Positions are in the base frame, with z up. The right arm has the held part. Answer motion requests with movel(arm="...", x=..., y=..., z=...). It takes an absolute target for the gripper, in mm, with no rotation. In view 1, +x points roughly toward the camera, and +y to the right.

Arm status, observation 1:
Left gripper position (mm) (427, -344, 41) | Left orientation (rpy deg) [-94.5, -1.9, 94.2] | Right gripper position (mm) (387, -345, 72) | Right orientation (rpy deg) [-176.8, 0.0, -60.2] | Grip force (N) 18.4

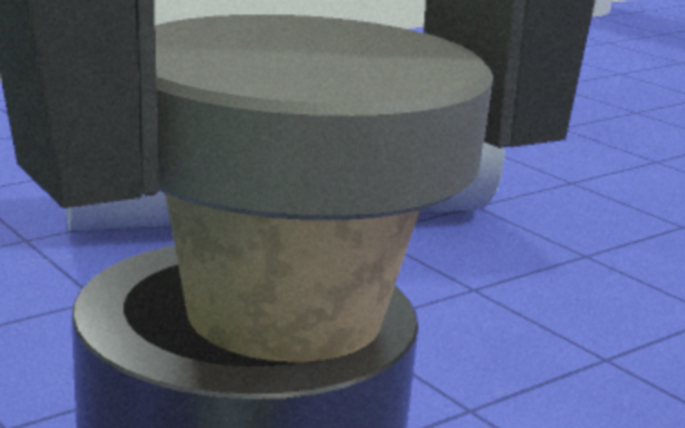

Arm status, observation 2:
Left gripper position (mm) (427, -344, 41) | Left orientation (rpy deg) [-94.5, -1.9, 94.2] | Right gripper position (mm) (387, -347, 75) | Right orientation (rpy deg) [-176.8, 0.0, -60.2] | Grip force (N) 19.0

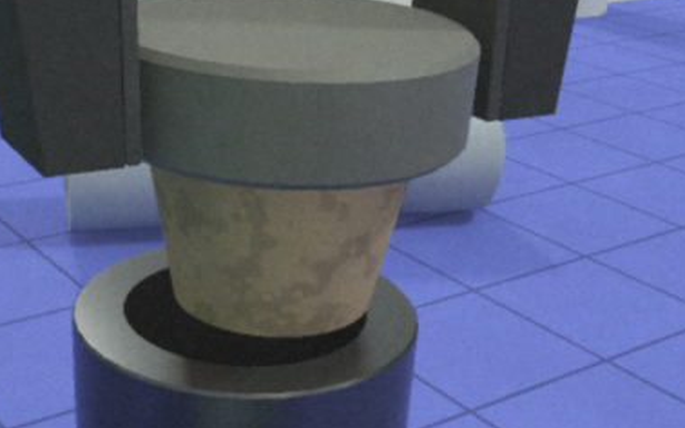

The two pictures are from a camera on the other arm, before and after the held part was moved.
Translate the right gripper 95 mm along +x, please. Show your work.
Now at (387, -347, 75)
Move by (95, 0, 0)
x: 387 + 95 = 482
y: -347 + 0 = -347
z: 75 + 0 = 75
Final answer: movel(arm="right", x=482, y=-347, z=75)
